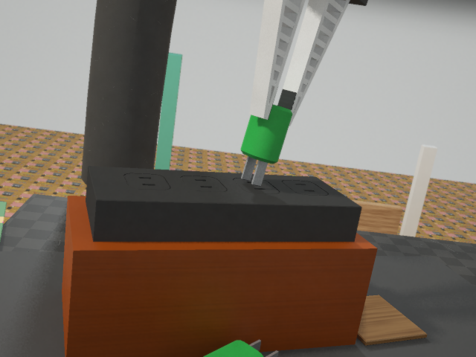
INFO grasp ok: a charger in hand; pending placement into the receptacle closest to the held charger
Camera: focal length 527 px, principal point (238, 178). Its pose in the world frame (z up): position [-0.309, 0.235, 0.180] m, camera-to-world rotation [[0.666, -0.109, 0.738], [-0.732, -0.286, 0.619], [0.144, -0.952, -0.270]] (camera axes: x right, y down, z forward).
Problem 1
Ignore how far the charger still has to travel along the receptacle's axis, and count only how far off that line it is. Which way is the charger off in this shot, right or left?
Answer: It's off to the left.

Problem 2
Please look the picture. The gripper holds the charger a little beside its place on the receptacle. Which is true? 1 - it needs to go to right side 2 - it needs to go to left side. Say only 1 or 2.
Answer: 1

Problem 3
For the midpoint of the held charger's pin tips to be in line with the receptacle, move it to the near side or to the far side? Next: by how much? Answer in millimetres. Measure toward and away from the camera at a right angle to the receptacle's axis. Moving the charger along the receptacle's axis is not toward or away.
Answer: Hard to tell from this view: somewhere between 2.0 mm to the near side and 8.0 mm to the far side. I'd look again from closer, or from another side.

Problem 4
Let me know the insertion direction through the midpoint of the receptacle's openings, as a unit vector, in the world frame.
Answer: [0.00, 0.00, -1.00]
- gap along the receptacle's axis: 1.7 mm
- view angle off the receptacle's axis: 74°

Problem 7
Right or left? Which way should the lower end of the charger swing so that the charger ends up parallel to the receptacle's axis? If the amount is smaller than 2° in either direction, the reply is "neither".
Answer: right

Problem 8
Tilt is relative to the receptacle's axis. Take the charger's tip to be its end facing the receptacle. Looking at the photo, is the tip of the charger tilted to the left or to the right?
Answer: To the left.

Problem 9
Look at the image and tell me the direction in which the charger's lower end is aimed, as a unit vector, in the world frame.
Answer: [-0.20, 0.02, -0.98]

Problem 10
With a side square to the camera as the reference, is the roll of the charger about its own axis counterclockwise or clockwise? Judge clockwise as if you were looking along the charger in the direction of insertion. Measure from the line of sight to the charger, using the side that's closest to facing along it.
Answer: counterclockwise
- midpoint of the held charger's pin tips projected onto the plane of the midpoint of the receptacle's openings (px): (250, 185)

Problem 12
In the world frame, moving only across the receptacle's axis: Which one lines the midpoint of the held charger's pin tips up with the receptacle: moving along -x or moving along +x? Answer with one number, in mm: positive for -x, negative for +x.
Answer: -3.4

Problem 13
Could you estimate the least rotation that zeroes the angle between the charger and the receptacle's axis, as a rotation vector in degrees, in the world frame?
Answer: [-1, -12, 0]
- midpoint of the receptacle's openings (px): (256, 185)
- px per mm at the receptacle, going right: 1.6
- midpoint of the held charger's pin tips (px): (250, 182)

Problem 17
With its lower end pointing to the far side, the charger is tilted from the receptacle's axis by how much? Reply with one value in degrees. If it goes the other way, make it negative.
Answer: -9

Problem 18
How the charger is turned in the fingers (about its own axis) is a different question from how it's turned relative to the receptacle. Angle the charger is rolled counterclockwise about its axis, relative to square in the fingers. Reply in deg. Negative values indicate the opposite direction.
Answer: -25
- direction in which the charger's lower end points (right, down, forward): [-0.29, 0.95, 0.12]

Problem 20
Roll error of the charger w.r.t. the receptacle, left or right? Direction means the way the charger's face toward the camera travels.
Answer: right

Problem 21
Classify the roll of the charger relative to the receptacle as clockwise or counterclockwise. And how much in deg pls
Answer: counterclockwise, 10°
